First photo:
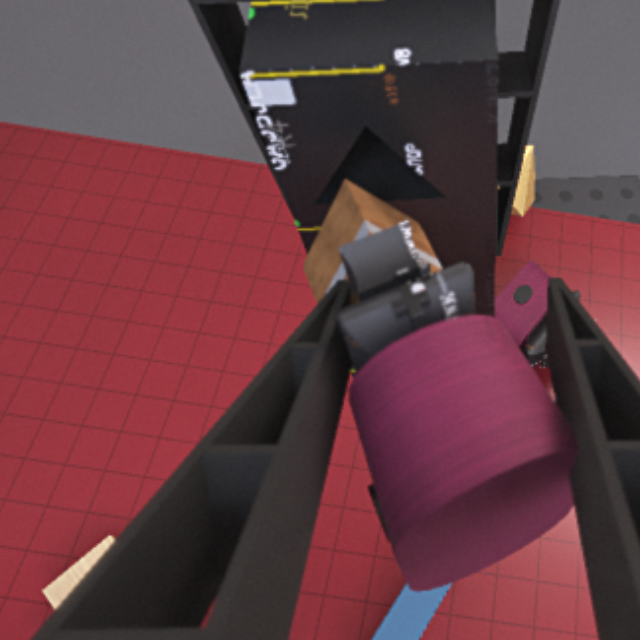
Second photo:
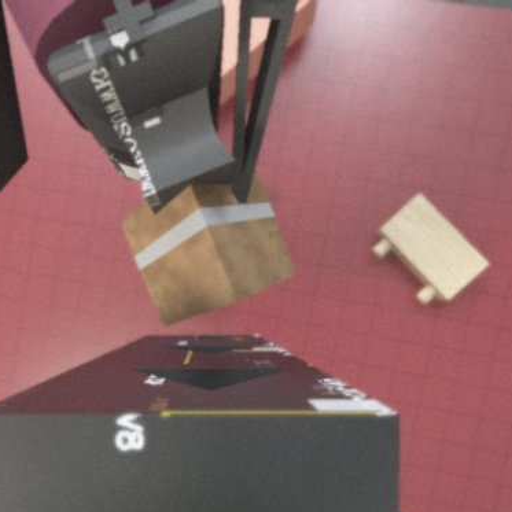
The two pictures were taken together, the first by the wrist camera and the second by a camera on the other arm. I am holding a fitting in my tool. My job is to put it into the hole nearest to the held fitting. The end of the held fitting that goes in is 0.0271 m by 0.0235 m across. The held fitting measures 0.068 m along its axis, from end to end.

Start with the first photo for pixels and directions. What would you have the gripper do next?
Swing the fitting's rear end 21° left and 4° farther from the camera, pivoting on its tip. Move the fitting 0.0041 m right and 0.0017 m farther from the camera. Then slide it straight in.
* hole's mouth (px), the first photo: (376, 178)
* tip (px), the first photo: (355, 221)
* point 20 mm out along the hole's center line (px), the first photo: (374, 253)
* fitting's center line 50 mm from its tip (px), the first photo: (449, 429)
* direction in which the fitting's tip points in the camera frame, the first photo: [-0.43, -0.73, 0.54]
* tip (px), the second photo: (231, 301)
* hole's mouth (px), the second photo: (209, 375)
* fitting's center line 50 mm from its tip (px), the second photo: (123, 27)
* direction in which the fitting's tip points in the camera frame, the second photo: [0.37, 0.93, 0.05]
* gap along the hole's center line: 0.0132 m
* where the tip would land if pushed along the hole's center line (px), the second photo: (231, 376)
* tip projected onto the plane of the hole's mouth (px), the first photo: (357, 172)
